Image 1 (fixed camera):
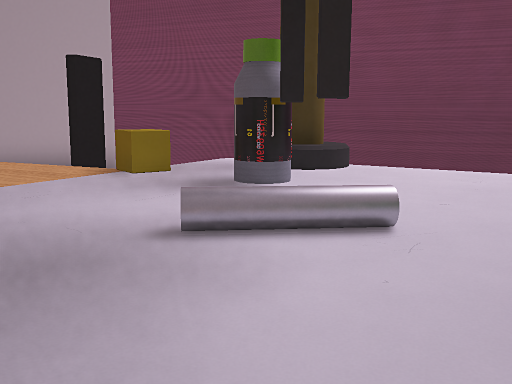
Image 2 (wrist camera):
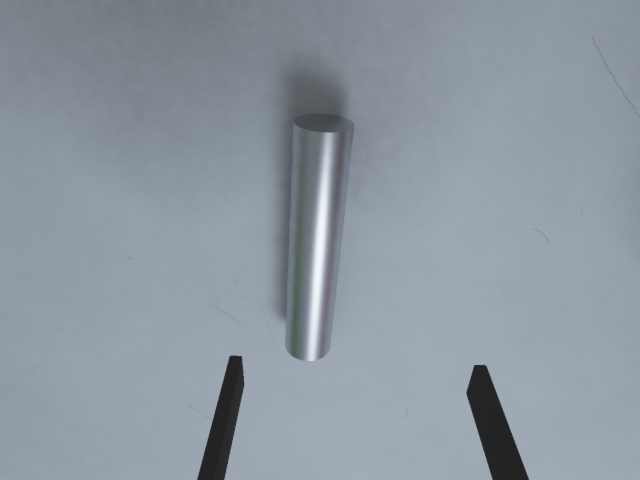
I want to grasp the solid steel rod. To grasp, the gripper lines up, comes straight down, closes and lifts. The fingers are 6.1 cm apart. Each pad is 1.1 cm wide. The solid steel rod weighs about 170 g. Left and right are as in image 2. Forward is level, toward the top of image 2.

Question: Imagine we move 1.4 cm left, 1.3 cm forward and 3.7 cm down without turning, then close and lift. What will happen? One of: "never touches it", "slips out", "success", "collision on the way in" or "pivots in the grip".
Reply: slips out

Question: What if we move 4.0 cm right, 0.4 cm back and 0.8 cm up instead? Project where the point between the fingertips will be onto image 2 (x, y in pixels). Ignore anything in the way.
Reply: (513, 409)
